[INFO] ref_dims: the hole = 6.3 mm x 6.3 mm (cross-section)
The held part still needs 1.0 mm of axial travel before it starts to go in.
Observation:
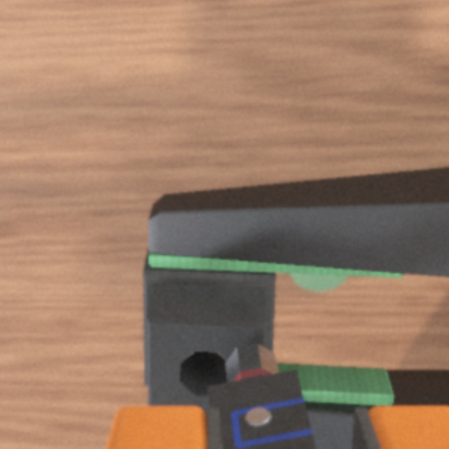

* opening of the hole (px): (205, 374)
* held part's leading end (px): (251, 365)
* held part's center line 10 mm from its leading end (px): (260, 420)
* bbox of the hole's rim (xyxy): [180, 352, 231, 397]
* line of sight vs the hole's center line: 35 deg
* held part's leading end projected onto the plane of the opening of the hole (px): (251, 360)
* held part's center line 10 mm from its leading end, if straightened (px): (253, 420)
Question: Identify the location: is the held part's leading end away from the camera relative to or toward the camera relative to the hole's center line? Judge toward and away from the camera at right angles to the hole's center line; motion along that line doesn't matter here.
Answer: toward
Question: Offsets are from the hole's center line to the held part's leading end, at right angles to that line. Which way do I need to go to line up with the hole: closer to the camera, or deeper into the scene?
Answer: Deeper into the scene.
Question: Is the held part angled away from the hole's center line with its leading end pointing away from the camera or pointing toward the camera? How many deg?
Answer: 0 deg
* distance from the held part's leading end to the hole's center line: 0.0060 m
